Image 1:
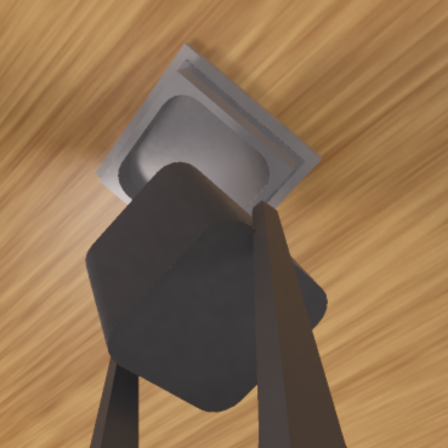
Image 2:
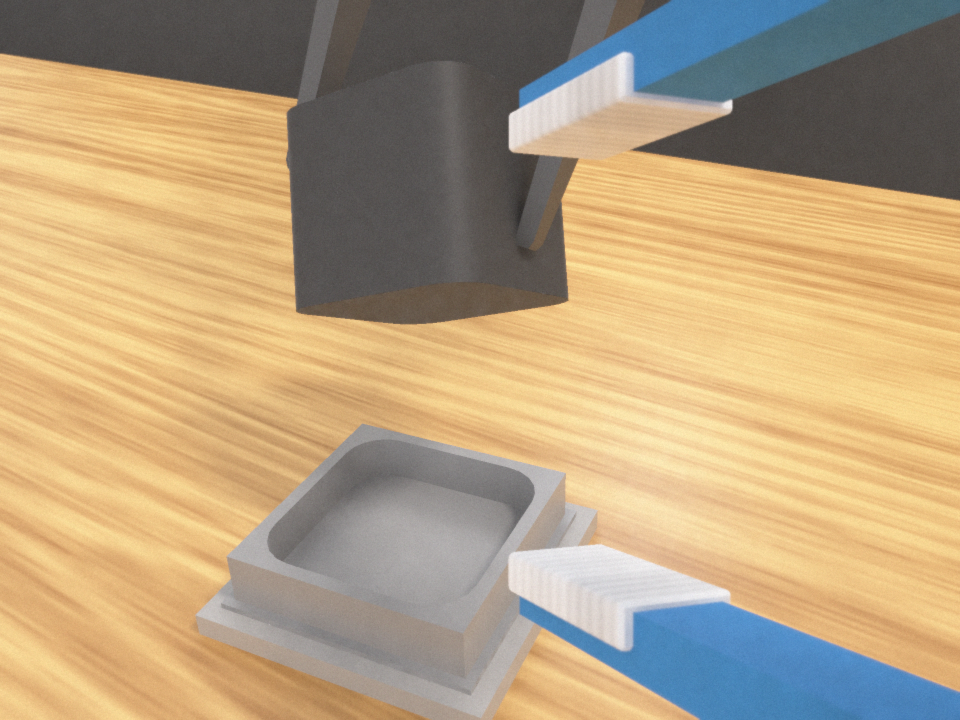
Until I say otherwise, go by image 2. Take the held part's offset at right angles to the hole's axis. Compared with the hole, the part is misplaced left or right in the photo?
Right

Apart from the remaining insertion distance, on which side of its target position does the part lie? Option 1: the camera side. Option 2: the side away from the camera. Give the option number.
2

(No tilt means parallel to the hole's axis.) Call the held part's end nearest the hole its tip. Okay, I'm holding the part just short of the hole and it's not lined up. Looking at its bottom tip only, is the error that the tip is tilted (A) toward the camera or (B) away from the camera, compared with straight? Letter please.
A

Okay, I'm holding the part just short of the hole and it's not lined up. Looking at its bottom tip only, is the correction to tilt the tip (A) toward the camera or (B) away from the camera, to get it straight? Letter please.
B
